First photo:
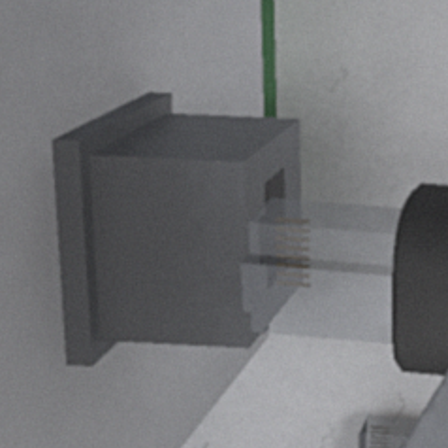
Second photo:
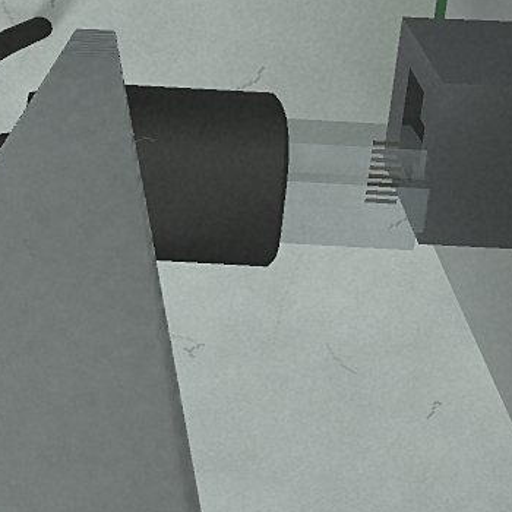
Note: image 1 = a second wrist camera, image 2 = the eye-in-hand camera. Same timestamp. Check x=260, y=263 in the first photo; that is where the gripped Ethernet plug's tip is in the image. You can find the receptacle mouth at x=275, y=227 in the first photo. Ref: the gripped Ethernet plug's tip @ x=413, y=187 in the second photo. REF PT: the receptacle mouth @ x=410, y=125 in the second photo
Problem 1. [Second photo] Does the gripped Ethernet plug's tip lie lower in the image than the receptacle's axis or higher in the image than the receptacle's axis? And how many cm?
0.69 cm lower
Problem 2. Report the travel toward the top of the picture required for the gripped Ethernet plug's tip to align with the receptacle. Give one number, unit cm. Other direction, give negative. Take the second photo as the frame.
0.69
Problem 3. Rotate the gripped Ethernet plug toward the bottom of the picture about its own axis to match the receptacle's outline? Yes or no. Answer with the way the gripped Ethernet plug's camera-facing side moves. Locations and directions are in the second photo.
yes
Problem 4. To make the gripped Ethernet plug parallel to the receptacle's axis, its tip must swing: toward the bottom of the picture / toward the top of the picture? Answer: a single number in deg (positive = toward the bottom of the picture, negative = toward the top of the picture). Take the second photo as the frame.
-0.5
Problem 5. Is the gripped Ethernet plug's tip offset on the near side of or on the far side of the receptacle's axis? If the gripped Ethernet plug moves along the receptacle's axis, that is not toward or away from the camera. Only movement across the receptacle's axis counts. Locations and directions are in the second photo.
near side
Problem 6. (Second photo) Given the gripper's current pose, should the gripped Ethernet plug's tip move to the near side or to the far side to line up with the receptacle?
far side
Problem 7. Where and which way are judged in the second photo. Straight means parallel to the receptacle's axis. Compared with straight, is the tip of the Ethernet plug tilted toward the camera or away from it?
The tip is tilted 2.3° away from the camera.
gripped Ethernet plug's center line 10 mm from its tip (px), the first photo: x=358, y=272
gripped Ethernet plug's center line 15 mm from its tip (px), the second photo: x=274, y=179
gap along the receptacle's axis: 0.26 cm
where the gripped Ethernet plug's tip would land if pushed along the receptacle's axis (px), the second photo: x=438, y=188
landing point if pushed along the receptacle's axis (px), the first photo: x=234, y=262
